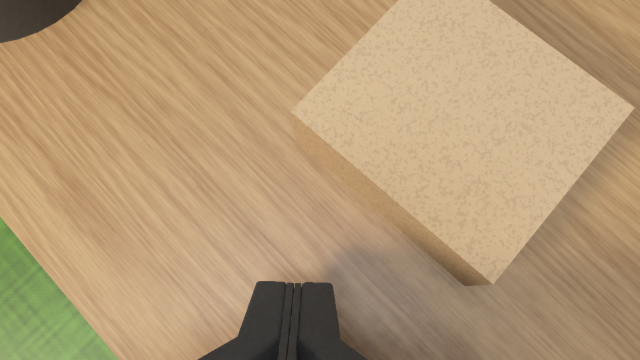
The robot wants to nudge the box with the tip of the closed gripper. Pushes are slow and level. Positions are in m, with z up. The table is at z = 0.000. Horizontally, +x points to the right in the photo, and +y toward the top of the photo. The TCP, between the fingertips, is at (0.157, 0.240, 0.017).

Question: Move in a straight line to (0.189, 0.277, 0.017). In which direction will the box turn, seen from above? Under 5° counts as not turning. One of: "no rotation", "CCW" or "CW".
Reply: no rotation

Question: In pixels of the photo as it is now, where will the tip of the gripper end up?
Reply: (406, 171)

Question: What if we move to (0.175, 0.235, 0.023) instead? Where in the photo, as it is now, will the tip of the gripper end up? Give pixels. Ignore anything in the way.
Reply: (361, 323)

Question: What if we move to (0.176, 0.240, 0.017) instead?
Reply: (365, 302)

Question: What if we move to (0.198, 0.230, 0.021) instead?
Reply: (452, 342)
